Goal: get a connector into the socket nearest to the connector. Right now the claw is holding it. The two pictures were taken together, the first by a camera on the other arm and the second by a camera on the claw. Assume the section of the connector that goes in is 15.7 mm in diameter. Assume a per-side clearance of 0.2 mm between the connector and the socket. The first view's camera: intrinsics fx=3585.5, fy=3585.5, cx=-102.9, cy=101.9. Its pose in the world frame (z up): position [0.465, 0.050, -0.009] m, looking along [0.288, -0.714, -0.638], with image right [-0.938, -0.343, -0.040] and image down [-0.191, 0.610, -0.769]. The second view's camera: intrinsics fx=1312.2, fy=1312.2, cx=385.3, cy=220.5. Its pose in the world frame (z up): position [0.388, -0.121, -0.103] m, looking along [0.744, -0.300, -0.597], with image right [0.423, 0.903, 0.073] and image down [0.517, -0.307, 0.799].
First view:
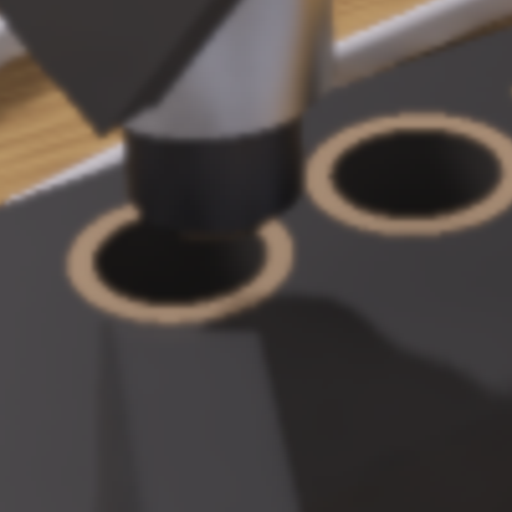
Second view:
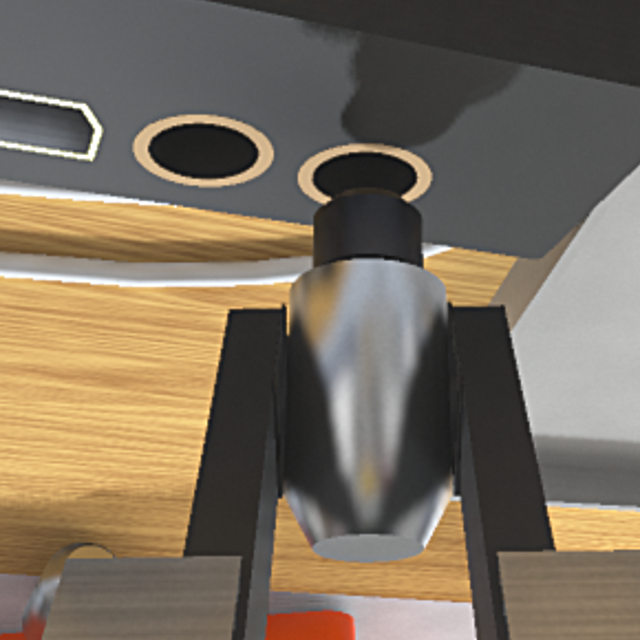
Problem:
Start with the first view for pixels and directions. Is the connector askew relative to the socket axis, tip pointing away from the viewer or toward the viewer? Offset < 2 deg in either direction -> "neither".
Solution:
neither
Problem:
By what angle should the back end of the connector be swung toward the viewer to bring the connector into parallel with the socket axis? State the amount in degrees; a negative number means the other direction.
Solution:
0
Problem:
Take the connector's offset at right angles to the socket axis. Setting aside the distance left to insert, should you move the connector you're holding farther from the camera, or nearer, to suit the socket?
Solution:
Farther
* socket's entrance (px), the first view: (180, 257)
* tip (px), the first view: (216, 207)
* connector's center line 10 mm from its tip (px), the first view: (210, 110)
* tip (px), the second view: (367, 206)
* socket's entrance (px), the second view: (364, 178)
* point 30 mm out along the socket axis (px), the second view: (366, 363)
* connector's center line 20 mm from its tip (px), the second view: (367, 333)
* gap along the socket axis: 7.7 mm
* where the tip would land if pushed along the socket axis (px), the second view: (367, 160)
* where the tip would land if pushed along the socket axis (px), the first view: (222, 279)
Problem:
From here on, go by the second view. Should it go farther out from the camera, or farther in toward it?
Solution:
Farther out from the camera, 5.4 mm.
